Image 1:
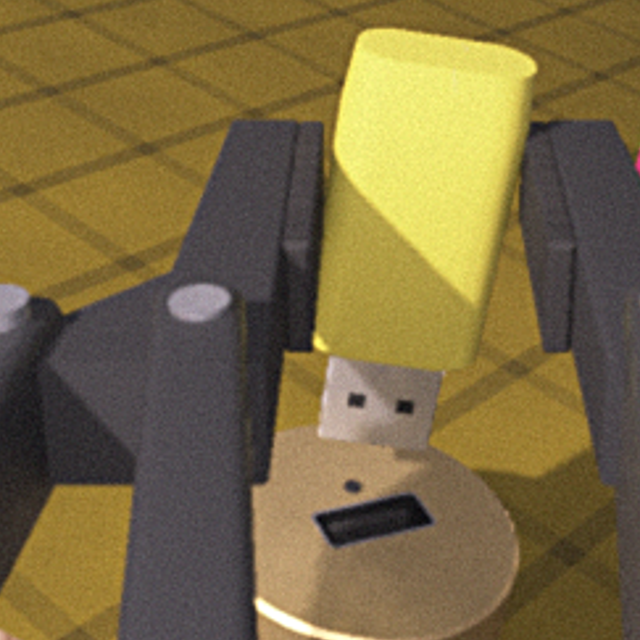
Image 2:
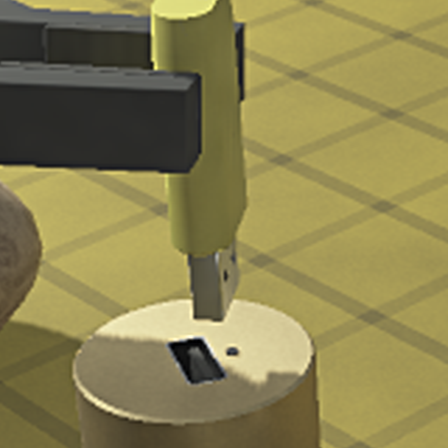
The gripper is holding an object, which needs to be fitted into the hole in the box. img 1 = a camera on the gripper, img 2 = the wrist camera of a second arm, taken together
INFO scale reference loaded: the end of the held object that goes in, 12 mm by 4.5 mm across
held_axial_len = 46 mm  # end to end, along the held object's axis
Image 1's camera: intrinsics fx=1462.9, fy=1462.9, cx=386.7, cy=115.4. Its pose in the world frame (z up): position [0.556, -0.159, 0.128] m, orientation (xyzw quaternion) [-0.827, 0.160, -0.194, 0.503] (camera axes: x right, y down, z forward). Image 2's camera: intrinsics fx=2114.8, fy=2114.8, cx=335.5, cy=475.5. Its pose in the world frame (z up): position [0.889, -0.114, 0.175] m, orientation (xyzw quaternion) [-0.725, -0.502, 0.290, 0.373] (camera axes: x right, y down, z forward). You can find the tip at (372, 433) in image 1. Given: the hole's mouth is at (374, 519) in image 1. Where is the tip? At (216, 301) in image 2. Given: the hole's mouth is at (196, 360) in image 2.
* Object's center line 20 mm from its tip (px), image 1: (402, 280)
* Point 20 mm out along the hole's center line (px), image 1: (403, 372)
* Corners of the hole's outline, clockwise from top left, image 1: (312, 515), (412, 493), (434, 523), (333, 547)
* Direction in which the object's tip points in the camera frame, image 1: [-0.16, 0.89, 0.42]
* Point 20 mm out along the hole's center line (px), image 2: (184, 237)
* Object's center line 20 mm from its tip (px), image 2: (205, 174)
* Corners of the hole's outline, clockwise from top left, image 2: (167, 343), (201, 336), (226, 377), (190, 385)
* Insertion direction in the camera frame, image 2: [0.05, 0.83, 0.55]
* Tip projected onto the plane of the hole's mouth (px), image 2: (221, 355)
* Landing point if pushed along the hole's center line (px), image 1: (360, 497)
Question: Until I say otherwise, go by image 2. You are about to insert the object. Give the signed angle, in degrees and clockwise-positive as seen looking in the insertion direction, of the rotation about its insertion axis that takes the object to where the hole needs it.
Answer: -28°
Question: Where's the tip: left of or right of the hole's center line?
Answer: Right
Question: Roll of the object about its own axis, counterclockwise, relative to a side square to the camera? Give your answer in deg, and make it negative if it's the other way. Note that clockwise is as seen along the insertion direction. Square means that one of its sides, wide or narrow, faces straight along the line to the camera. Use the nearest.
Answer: -14
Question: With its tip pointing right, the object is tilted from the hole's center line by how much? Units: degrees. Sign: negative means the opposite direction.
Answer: 0
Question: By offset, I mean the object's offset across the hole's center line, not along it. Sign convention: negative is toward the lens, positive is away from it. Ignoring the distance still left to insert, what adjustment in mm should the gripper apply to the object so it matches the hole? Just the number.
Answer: -1
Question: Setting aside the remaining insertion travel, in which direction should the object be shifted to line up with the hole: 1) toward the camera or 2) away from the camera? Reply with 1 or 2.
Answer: 1
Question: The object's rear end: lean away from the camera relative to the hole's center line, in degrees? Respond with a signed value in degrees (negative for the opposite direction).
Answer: 0
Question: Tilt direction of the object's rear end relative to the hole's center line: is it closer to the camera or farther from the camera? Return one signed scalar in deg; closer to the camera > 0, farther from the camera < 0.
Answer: 0
